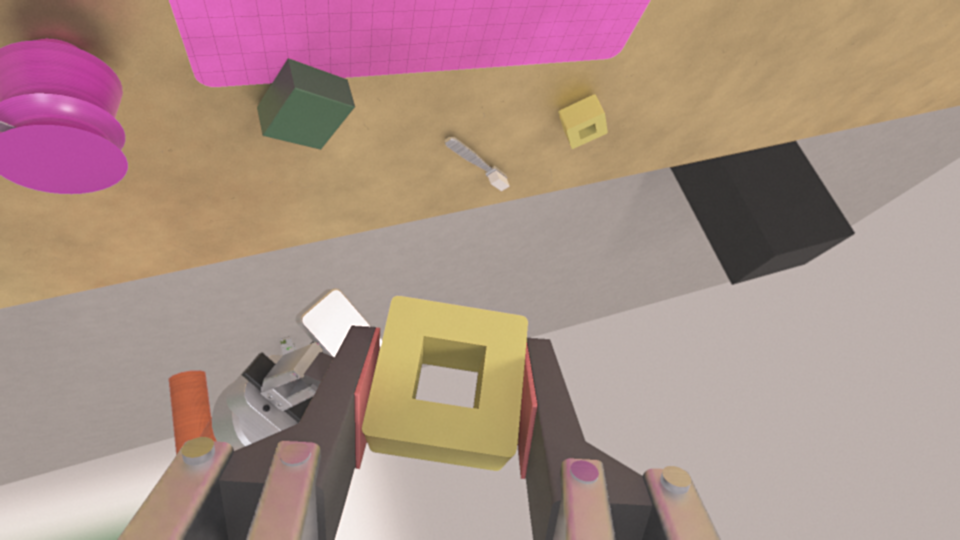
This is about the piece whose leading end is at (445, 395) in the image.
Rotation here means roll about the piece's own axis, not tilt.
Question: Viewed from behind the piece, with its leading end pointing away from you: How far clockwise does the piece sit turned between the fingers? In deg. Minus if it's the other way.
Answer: 5

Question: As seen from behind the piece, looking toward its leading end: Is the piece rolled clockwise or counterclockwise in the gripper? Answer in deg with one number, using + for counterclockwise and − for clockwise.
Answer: -5
